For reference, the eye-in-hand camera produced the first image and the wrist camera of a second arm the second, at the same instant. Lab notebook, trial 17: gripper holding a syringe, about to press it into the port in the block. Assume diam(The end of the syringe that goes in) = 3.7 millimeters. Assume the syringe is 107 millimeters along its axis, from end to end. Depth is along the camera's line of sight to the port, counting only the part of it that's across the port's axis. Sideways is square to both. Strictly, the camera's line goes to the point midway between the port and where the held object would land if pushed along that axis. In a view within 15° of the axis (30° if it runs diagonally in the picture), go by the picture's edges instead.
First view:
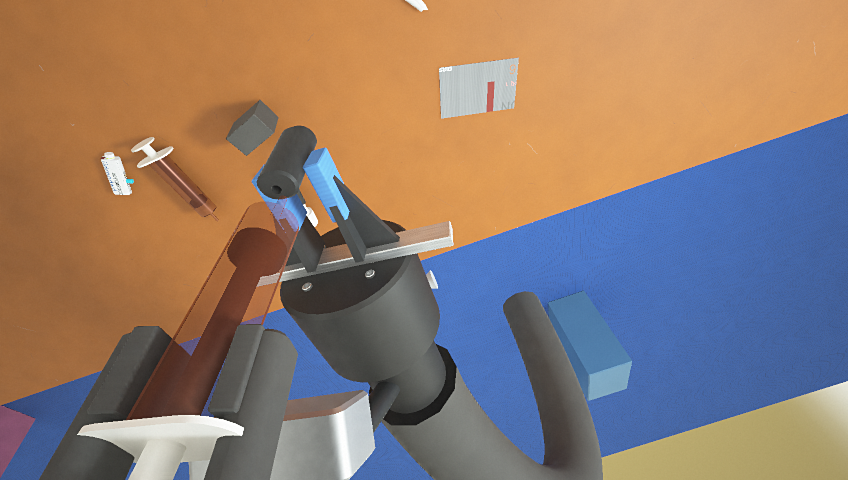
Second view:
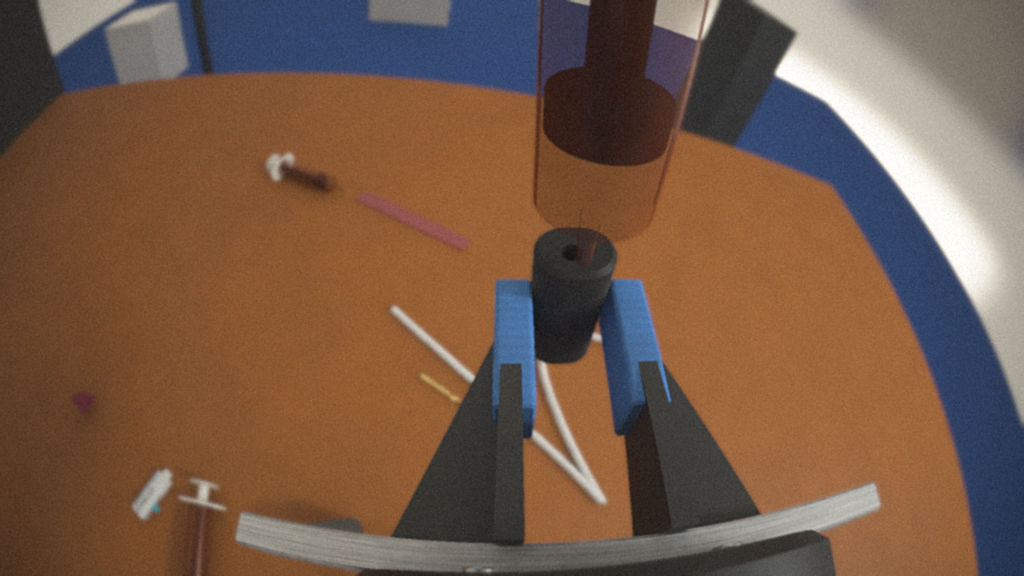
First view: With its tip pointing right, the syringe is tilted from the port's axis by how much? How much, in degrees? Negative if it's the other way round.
1

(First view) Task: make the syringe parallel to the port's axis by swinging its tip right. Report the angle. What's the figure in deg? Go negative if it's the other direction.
-1

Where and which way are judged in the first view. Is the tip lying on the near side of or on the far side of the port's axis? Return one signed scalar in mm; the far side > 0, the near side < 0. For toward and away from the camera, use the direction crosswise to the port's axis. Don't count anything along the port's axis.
1.2

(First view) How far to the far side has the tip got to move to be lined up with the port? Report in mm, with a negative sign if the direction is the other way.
-1.2

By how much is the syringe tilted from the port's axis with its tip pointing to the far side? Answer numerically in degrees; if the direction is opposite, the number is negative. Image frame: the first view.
1

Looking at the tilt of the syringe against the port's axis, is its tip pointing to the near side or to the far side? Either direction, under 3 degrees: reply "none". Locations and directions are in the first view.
none
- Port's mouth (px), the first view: (276, 189)
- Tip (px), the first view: (283, 198)
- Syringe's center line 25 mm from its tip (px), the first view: (263, 240)
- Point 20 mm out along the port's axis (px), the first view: (261, 222)
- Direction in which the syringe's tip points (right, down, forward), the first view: [0.00, -0.68, 0.73]
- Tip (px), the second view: (583, 260)
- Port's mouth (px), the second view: (572, 252)
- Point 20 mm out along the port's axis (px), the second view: (585, 170)
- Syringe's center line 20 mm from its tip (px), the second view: (598, 174)
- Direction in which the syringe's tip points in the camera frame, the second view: [0.01, 0.61, 0.79]
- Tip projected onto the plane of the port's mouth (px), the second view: (581, 266)
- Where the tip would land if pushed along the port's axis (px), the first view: (284, 195)

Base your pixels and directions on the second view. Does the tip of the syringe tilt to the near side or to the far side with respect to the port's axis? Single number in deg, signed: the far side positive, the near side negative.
-1

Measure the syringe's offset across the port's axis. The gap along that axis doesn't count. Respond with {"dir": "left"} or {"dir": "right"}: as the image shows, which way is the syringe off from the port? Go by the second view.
{"dir": "right"}

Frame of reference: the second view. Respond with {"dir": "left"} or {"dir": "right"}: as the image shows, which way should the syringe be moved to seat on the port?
{"dir": "left"}
